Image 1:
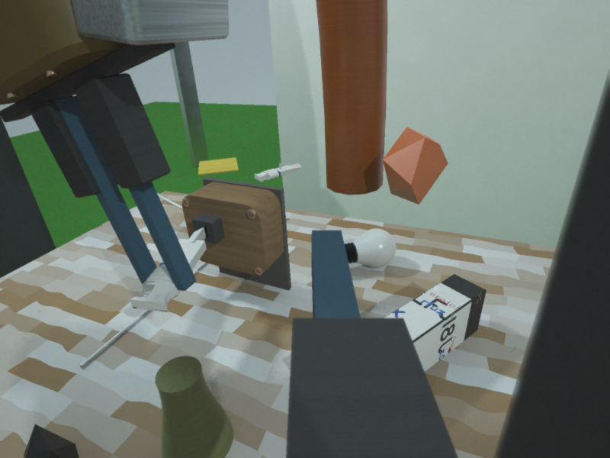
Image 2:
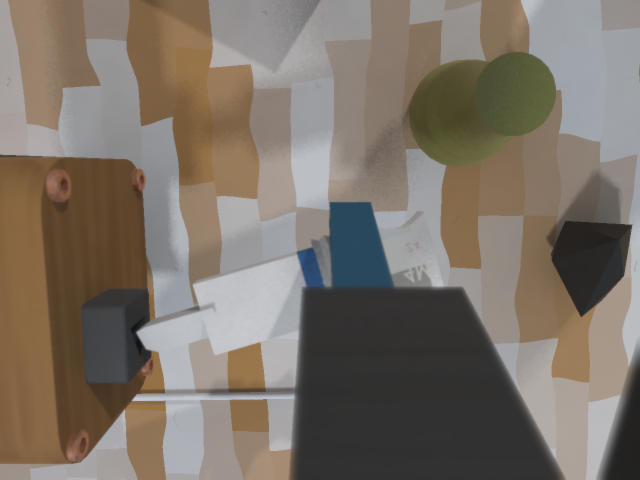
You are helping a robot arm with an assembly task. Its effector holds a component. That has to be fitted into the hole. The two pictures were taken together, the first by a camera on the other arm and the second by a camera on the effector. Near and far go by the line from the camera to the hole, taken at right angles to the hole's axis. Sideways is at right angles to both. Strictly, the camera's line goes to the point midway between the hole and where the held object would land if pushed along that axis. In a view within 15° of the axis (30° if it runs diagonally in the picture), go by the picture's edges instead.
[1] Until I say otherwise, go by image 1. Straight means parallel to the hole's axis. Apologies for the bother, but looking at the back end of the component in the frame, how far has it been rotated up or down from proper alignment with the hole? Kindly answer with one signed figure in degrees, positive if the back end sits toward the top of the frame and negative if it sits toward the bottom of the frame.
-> -13°

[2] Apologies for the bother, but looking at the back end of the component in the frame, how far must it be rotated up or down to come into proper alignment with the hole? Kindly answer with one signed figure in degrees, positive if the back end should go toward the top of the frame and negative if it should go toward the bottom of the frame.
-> +13°

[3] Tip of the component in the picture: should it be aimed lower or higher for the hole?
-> lower

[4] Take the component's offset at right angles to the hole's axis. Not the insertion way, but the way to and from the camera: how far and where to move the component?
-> 0.9 mm farther from the camera

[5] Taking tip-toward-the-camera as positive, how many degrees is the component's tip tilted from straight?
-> -10 degrees

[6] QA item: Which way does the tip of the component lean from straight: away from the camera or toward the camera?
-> The tip leans 10° away from the camera.

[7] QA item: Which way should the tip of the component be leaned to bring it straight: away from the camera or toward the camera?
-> The tip should be leaned 10° toward the camera.

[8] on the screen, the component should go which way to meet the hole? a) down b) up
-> a

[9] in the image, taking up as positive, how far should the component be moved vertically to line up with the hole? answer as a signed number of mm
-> -1.2 mm
